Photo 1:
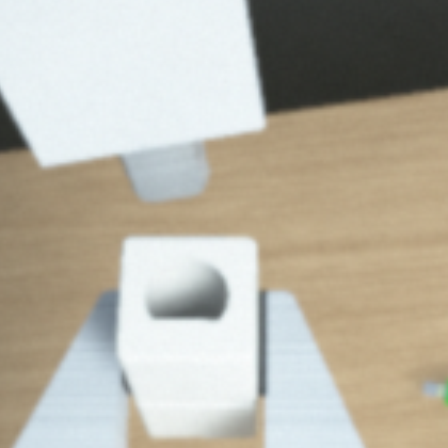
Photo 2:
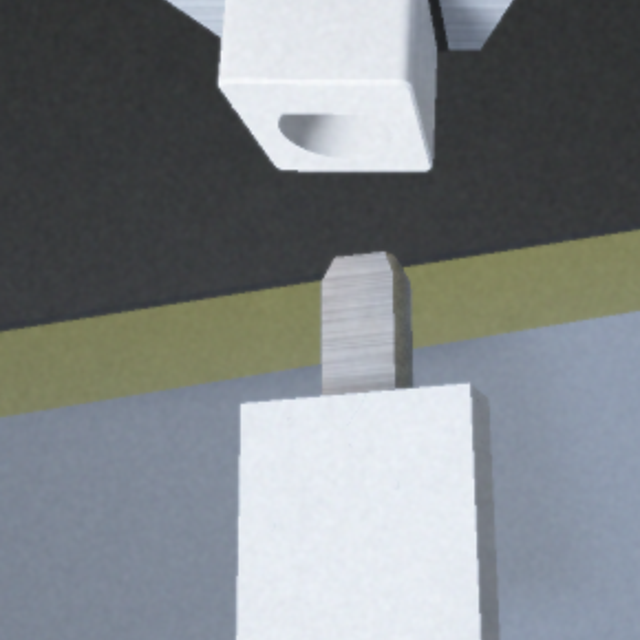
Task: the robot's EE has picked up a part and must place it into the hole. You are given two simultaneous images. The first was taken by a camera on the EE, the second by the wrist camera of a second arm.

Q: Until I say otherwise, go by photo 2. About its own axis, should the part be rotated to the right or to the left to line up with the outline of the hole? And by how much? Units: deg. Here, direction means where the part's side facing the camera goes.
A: right, 10°
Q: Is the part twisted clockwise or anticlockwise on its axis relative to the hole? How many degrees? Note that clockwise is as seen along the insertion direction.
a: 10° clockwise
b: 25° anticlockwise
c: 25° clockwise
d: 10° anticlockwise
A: d
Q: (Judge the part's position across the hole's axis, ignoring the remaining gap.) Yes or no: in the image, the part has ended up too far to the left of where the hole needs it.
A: No
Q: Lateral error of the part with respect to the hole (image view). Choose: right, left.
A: Right
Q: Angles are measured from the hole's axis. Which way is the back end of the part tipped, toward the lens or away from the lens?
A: Toward the lens
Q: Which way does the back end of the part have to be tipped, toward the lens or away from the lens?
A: Away from the lens
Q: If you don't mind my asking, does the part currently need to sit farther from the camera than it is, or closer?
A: closer
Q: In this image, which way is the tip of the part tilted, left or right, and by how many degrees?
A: Left, 3 degrees
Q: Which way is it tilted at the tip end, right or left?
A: left
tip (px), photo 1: [173, 184]
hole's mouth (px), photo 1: [186, 296]
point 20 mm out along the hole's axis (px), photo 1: [174, 236]
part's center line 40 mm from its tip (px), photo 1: [117, 19]
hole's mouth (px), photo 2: [336, 132]
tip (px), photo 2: [366, 261]
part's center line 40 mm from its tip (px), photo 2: [370, 552]
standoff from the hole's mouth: 12.1 mm
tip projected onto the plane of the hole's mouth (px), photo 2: [370, 179]
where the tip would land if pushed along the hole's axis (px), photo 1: [180, 223]
